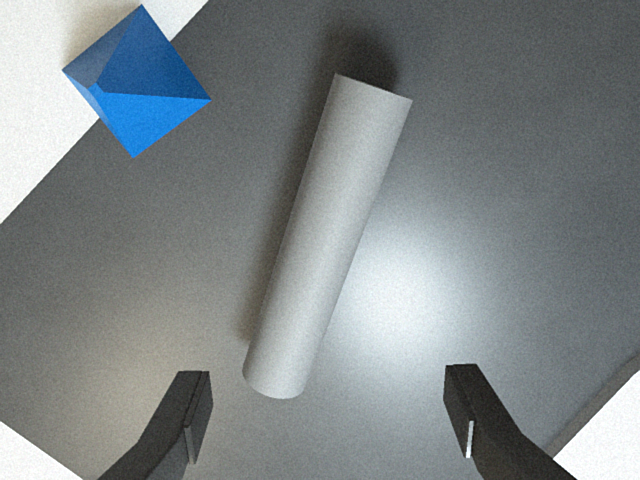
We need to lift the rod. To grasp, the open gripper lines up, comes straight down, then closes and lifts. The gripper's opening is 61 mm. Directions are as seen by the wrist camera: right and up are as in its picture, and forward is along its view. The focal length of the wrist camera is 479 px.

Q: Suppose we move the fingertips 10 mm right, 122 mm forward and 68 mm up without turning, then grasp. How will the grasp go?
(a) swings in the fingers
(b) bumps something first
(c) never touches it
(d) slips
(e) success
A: d

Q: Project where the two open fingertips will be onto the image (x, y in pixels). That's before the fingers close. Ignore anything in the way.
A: (284, 184) and (402, 181)

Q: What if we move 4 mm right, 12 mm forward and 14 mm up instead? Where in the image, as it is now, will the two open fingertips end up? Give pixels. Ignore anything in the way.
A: (234, 325) and (446, 320)

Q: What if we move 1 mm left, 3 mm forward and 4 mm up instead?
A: (210, 370) and (437, 365)

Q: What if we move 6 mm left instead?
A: (189, 387) and (421, 382)

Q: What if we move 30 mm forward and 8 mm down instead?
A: (232, 384) and (420, 380)
